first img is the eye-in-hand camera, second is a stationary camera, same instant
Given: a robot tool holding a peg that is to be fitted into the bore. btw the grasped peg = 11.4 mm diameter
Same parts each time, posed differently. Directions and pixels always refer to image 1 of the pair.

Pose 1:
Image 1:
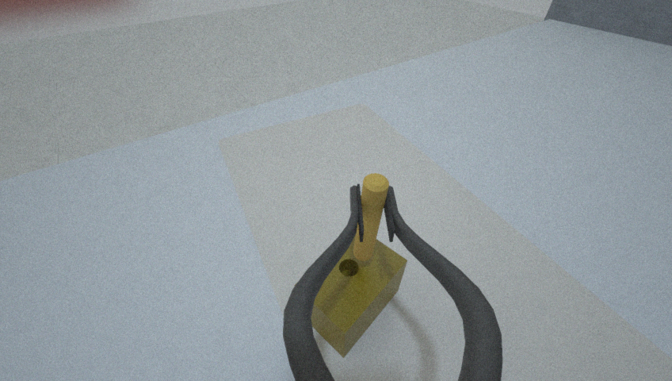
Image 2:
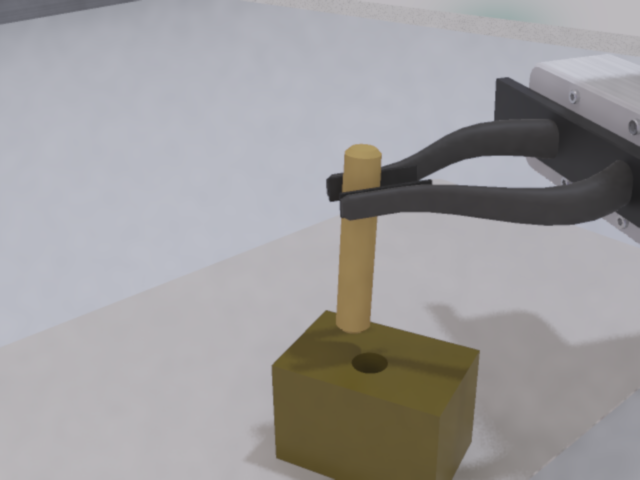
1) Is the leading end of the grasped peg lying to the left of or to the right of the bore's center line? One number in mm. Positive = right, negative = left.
7
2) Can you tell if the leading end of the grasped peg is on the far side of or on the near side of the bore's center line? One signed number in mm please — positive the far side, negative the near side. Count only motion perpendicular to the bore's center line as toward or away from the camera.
4
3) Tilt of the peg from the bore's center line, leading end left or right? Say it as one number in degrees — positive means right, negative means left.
-2
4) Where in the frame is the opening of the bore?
(348, 267)
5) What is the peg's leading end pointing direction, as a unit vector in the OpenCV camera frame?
[-0.03, 0.68, 0.74]
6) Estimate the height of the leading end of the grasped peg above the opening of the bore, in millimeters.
9

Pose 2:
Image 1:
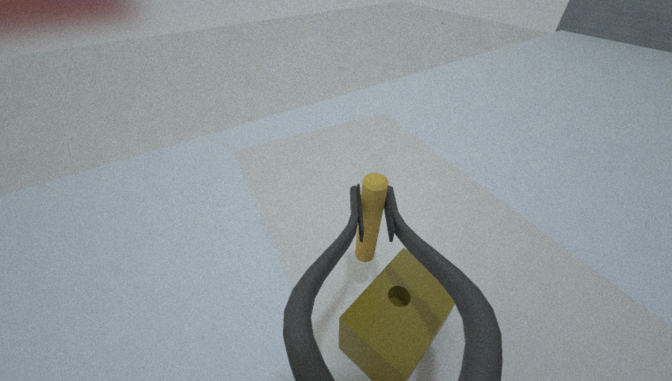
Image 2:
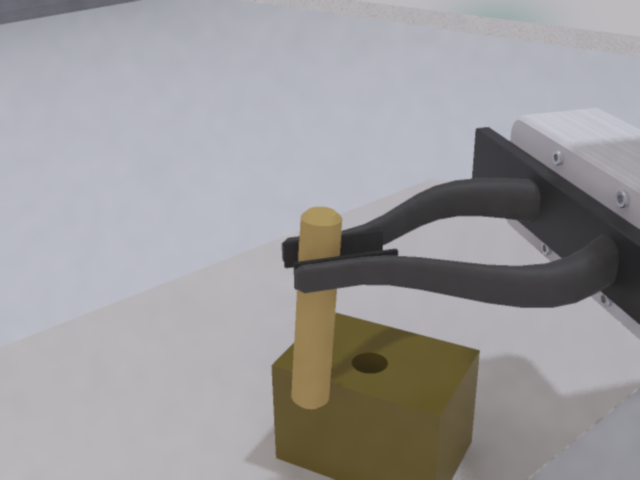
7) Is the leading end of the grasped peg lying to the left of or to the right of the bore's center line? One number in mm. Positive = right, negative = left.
-23
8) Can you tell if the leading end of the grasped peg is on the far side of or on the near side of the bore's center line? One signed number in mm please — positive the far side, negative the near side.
19
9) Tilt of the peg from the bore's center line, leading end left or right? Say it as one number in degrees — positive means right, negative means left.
-2
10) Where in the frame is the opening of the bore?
(399, 296)
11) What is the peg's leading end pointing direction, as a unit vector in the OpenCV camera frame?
[-0.01, 0.69, 0.72]
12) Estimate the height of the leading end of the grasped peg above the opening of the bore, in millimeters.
2

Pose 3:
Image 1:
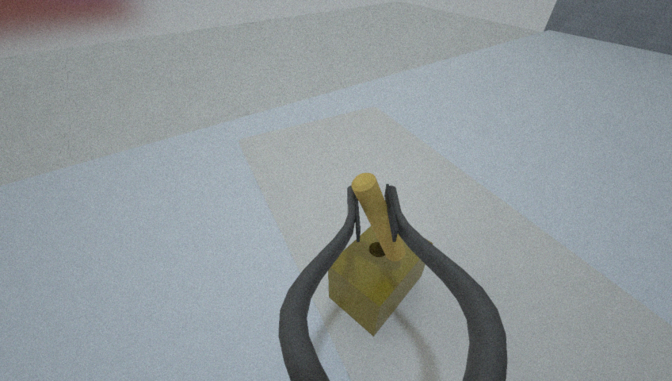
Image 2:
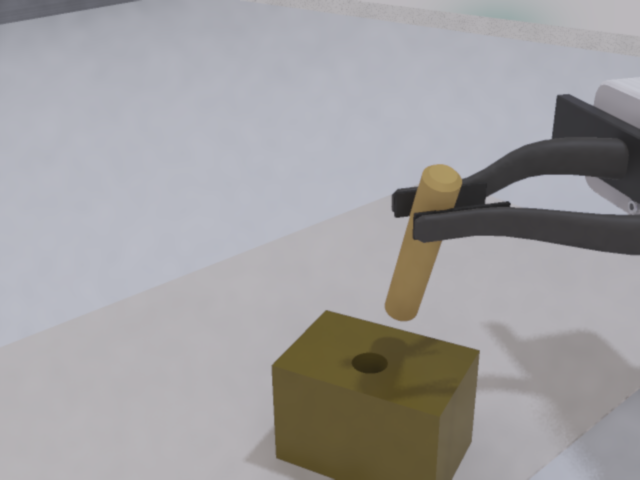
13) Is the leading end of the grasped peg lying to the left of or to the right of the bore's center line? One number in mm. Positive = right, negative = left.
11
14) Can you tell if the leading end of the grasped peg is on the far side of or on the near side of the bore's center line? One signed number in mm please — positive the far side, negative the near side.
-10
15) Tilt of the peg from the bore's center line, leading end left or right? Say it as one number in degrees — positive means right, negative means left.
20
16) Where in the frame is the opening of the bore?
(378, 249)
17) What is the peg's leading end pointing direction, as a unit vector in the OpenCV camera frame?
[0.37, 0.67, 0.65]
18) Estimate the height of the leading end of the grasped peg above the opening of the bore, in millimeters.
13

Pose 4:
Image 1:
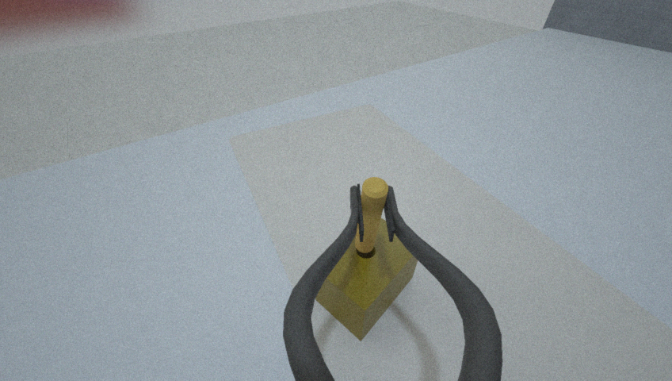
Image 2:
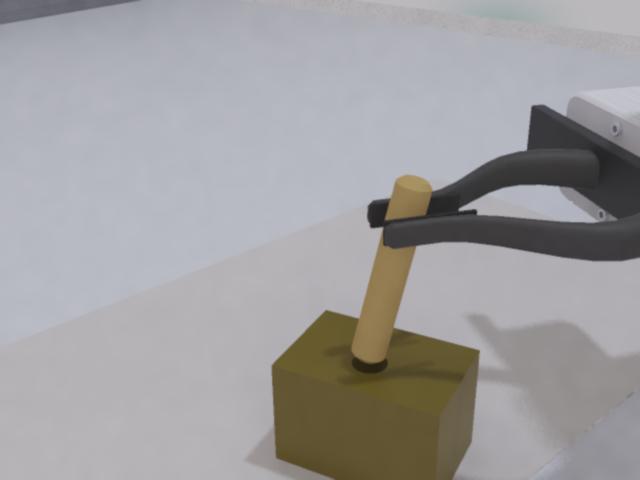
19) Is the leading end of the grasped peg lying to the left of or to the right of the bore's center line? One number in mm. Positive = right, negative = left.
-1
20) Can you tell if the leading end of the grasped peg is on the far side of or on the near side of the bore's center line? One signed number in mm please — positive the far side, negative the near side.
1
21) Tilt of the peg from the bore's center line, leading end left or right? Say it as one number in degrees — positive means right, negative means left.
-2
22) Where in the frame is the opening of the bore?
(365, 250)
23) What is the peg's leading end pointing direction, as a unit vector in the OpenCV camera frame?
[0.00, 0.57, 0.82]
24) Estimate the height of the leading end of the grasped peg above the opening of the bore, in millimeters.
3

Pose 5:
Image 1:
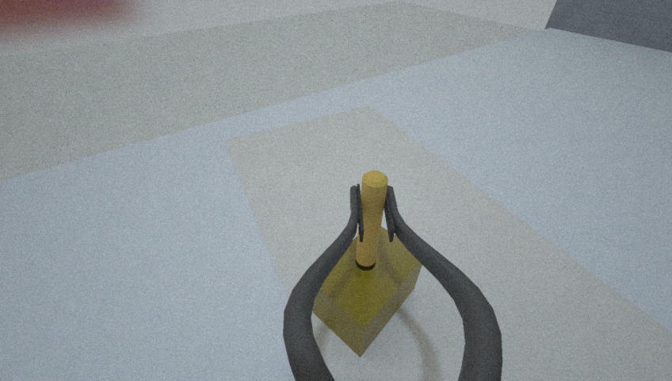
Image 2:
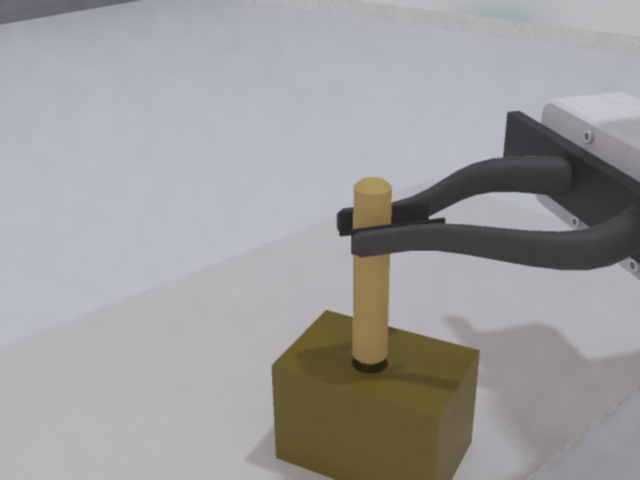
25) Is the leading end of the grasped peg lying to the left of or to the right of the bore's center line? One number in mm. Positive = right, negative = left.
0
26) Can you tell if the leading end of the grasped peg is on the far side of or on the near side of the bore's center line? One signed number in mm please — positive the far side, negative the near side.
0
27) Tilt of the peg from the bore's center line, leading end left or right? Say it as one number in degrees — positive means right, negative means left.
0
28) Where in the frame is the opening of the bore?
(365, 261)
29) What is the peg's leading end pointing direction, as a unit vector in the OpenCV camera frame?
[0.00, 0.74, 0.67]
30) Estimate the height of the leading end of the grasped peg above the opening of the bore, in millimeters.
2
